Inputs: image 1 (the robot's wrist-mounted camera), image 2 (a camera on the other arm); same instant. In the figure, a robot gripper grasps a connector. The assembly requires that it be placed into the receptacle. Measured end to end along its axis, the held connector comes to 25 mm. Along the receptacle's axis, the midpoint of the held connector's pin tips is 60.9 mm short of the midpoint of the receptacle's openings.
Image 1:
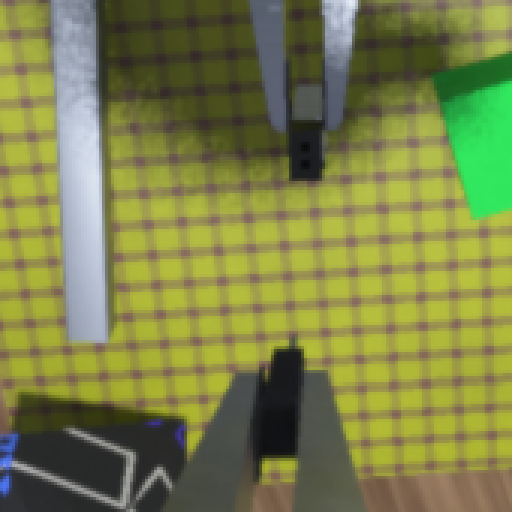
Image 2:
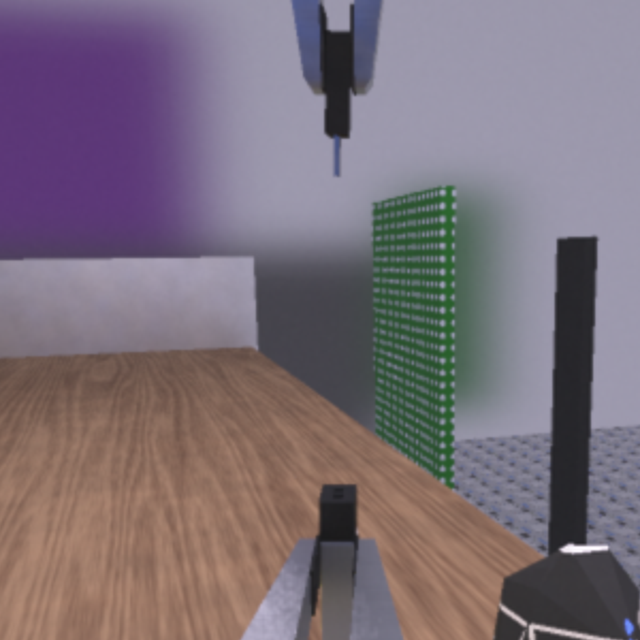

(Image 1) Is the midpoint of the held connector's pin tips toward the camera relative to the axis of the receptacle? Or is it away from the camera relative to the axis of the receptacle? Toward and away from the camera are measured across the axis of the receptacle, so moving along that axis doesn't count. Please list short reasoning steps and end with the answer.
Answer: Image 1: leading end at (294, 349), receptacle at (305, 155)
Image 2: leading end at (336, 176), receptacle at (338, 493)
Let g be the gap along the axis, d the offset away from image 1's camera, and s the offset to the right in image 1
s ≈ 2.1 mm
In image 1 it looks 29.8 mm out along the axis: 0.27 g + 0.96 d - 0.02 s = 29.8
In image 2 it looks 62.0 mm out along the axis: 0.94 g + 0.34 d + 0.07 s = 62.0
Solving: g = 60.7 mm, d = 14.0 mm
Answer: away

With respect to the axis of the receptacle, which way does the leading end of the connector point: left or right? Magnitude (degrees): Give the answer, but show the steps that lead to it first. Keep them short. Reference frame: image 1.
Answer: Leading end at (294, 349)
20 mm back along its center line: (281, 413)
If it were straight, that would be at (287, 413)
The difference has a component of 5.8 px left
At about 7.33 px/mm, that's 5.8 / 7.33 = 0.8 mm
Its back end leans asin(0.8 / 20) = 2° that way, so its leading end points right
Answer: right, 2 degrees

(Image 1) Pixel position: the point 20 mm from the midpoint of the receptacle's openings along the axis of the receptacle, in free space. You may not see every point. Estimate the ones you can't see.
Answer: (301, 184)

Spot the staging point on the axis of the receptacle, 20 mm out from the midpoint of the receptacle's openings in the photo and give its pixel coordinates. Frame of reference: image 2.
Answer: (336, 395)

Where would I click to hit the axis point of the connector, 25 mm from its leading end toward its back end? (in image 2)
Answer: (339, 37)

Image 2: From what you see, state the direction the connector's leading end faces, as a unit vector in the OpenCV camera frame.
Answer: [-0.04, 0.96, 0.26]

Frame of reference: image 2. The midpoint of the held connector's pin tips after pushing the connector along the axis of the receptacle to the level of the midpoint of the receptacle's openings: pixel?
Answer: (341, 470)

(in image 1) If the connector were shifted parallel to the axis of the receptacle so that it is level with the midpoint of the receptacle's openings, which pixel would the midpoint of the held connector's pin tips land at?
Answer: (308, 221)
